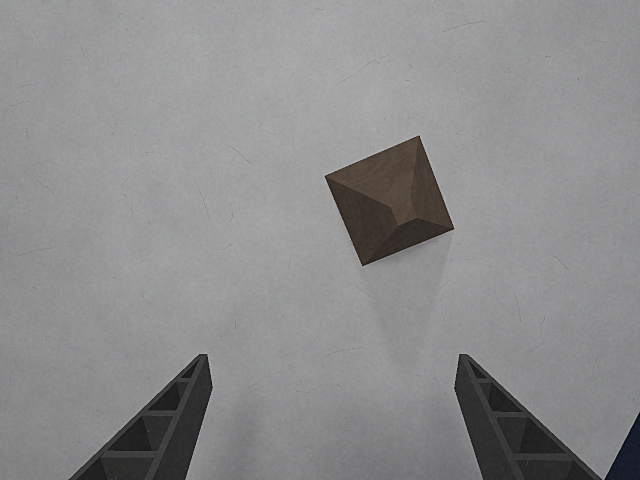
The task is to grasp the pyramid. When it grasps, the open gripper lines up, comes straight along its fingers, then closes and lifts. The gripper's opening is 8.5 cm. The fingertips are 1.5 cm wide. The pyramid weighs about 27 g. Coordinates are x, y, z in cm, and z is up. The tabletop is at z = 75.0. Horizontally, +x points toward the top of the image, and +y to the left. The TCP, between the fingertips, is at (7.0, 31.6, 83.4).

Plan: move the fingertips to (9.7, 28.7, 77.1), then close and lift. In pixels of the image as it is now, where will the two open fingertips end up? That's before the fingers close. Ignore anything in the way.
(304, 257) and (483, 256)

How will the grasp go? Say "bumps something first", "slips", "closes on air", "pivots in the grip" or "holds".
slips
